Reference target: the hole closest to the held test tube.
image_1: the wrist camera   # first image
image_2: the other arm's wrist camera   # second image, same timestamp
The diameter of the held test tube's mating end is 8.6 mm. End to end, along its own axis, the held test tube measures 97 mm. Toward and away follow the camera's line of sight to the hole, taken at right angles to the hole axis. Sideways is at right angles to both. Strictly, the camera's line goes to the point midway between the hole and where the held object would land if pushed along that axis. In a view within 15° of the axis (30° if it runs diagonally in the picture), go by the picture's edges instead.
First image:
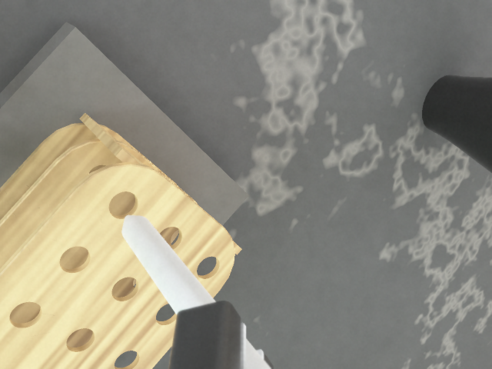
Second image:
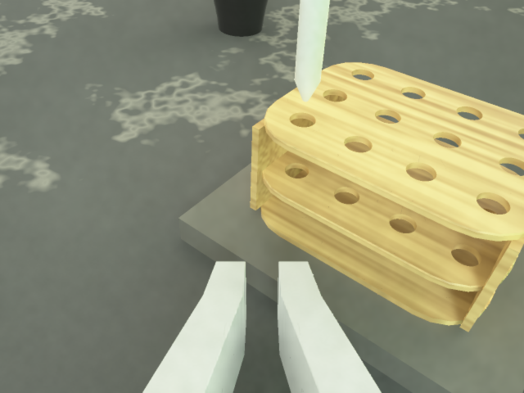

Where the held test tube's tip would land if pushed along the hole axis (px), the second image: (302, 122)
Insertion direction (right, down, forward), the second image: [-0.04, 0.74, 0.68]
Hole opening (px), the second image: (302, 119)
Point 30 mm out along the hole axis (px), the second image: (311, 39)
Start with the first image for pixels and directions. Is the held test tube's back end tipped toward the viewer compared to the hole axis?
Yes
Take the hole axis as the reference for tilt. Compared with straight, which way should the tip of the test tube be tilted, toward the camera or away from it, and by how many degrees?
Toward the camera, 2°
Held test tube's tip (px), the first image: (128, 218)
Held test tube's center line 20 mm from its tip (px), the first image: (151, 248)
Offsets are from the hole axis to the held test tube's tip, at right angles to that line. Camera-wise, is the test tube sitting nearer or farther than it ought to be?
nearer
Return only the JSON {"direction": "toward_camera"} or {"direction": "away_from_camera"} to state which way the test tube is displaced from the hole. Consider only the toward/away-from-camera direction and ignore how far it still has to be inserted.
{"direction": "toward_camera"}
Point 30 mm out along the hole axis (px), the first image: (161, 250)
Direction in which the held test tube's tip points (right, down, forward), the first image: [-0.48, -0.37, 0.80]
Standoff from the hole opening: 9.2 mm
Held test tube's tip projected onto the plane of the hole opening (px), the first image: (118, 205)
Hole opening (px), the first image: (123, 205)
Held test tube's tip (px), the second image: (305, 100)
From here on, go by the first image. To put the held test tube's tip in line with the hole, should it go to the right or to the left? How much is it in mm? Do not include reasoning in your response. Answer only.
1.4 mm right
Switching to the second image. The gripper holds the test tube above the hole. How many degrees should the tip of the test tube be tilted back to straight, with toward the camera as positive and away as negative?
+2°
